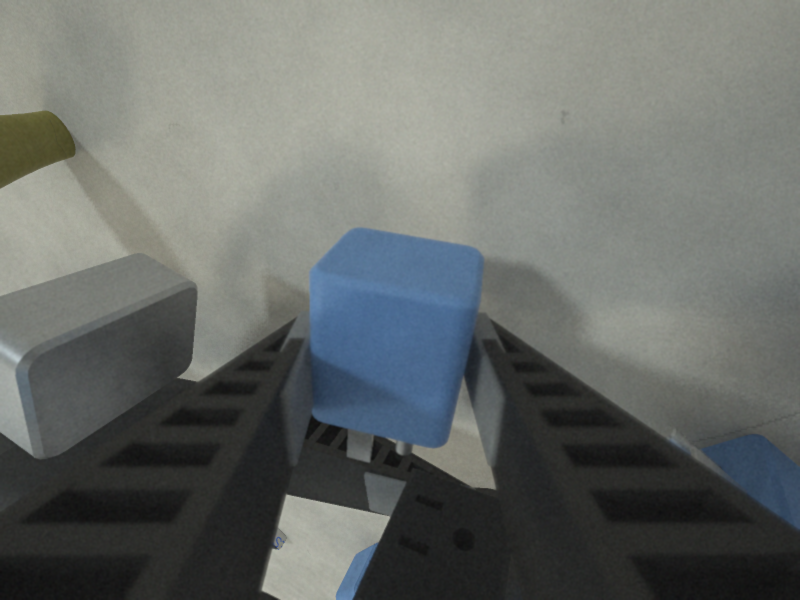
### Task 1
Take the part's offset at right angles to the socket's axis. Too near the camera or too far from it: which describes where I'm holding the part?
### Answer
Too far from it.
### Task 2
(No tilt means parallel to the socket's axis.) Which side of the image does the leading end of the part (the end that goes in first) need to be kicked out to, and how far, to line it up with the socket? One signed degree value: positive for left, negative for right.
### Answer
-3°
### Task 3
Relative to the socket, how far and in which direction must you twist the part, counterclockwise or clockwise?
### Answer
Twist it 10° clockwise.
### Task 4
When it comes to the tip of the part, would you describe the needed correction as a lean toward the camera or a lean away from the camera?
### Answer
Toward
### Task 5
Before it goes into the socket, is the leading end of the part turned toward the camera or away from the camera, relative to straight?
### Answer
away
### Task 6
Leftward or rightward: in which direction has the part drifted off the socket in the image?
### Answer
Leftward
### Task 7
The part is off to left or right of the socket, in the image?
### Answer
Left
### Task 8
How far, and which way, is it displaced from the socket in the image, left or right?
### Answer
17.0 mm left
